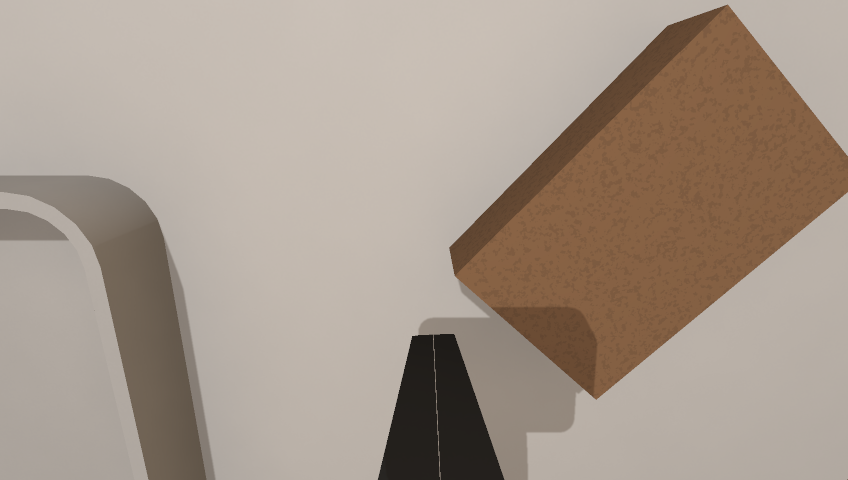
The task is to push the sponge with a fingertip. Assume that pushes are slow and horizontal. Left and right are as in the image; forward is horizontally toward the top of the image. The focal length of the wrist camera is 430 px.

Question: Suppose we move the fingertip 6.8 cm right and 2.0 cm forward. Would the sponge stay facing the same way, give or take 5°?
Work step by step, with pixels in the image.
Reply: The push goes from [433, 339] to [638, 284].
In the image, it goes mostly right.
The center of mass is at [630, 217]. Projected to the push's height, it's at [634, 219].
The push's line passes below the center of mass.
Pushing right, below the center of mass, turns it counterclockwise.
Answer: No
